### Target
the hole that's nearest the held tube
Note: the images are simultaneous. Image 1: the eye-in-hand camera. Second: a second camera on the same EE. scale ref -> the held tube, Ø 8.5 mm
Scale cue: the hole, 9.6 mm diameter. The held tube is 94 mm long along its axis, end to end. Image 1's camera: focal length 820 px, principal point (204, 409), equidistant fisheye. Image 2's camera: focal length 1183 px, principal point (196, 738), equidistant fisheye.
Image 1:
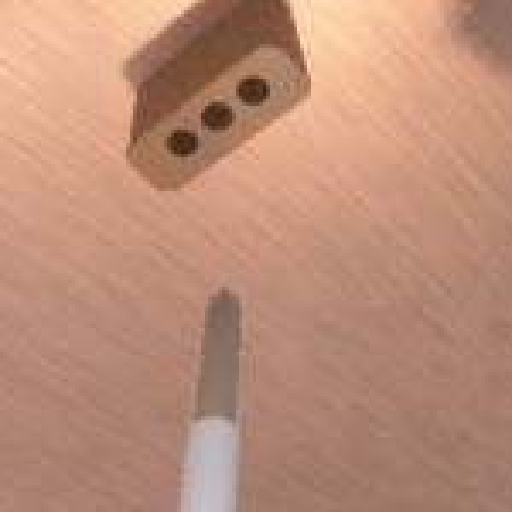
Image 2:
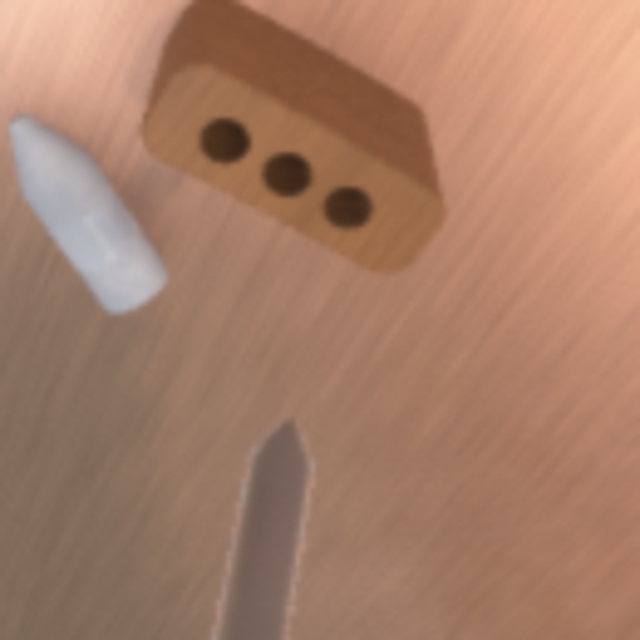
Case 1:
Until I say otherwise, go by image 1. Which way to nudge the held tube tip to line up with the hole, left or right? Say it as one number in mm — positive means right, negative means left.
-1.0

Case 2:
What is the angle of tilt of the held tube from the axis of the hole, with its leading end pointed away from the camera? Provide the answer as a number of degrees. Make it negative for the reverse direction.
8

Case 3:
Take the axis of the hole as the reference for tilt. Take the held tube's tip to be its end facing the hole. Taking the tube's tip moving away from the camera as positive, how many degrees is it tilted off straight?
8°

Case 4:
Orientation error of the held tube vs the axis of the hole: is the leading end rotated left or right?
Right

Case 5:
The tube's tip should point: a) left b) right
a

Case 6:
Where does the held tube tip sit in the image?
(226, 290)

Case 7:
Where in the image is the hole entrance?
(217, 117)

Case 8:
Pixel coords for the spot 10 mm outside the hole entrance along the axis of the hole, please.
(217, 133)

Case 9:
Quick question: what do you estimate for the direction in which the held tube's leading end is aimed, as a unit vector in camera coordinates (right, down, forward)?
[0.07, -0.65, 0.76]

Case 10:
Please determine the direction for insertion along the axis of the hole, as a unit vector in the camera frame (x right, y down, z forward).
[0.00, -0.74, 0.67]

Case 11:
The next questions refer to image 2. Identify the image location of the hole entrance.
(287, 174)

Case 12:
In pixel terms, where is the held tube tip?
(289, 420)

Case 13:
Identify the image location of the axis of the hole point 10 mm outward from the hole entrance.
(286, 199)

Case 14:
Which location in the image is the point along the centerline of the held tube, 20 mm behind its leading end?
(269, 532)

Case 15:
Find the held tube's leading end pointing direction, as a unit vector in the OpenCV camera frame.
[0.17, -0.85, 0.49]

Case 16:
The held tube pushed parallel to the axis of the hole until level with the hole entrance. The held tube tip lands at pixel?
(293, 168)

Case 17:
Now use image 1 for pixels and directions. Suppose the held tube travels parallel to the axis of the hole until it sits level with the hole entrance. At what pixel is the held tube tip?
(220, 121)
